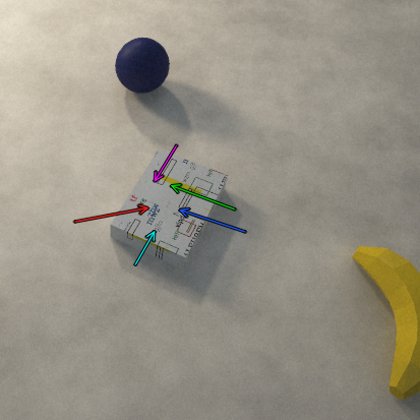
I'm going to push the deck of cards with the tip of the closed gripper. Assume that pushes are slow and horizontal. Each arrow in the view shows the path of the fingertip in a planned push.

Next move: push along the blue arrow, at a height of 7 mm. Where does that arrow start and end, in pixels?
From [245, 231] to [180, 210]

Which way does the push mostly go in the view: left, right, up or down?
left

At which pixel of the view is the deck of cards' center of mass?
[170, 205]

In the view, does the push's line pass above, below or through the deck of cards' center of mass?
Through it

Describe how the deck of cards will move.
It slides along with almost no turn.
